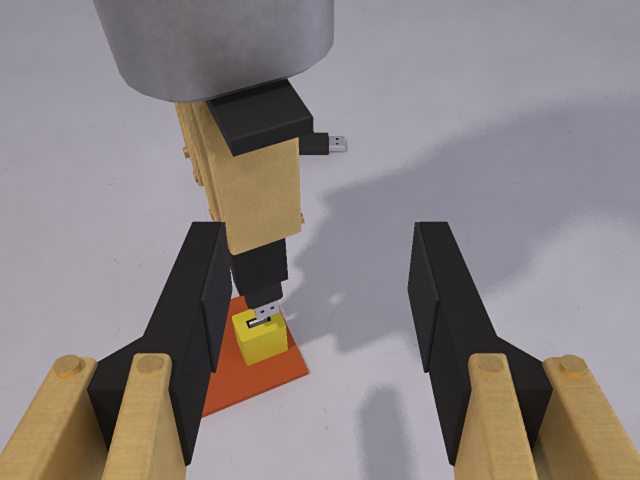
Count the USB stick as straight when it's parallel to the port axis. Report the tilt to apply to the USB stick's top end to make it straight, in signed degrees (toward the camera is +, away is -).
+6°

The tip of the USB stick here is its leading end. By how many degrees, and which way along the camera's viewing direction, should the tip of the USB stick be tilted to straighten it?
6° away from the camera

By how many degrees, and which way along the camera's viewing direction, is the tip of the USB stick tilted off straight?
6° toward the camera

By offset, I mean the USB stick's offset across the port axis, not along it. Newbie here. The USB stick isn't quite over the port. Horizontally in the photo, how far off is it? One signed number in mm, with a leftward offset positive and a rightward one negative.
-4.9 mm

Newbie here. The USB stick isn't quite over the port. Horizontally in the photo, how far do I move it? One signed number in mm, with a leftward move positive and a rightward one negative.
+4.9 mm

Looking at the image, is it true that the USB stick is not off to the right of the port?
No

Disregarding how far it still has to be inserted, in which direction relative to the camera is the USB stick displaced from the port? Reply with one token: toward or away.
toward
